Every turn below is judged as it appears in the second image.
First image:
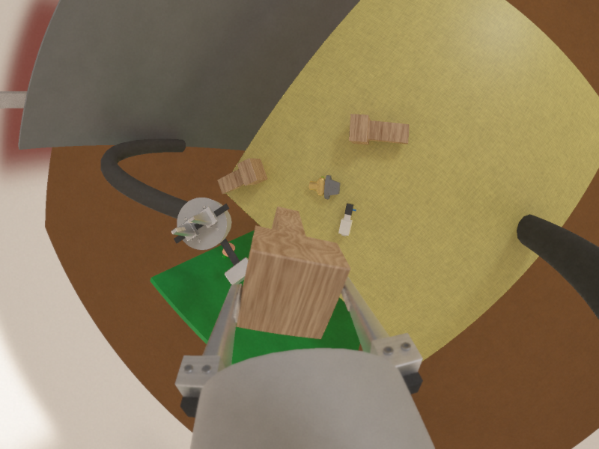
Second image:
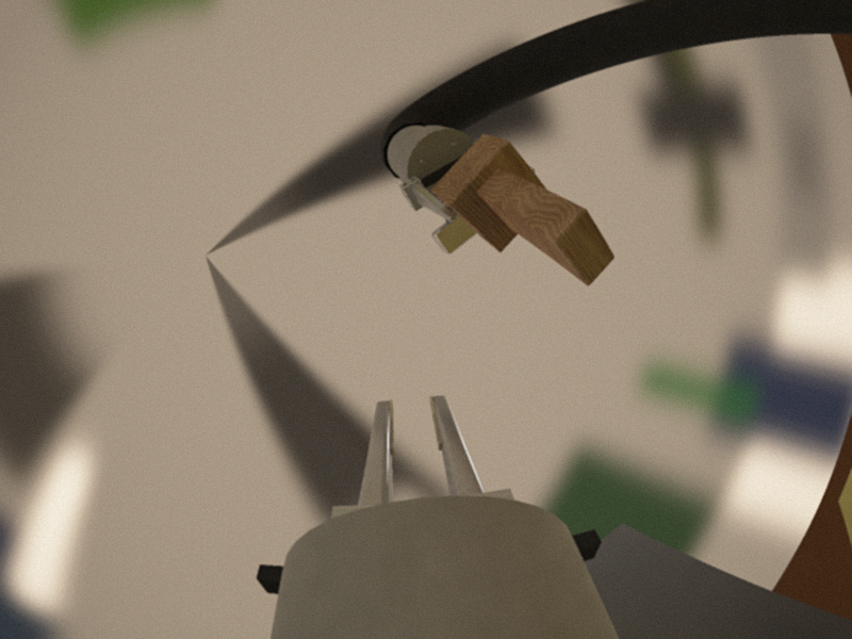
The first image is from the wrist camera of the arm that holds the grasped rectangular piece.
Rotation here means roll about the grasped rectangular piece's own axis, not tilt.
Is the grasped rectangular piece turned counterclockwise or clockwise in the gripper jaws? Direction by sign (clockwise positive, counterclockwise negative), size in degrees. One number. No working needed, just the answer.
-18.8
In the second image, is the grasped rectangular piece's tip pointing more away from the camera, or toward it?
toward
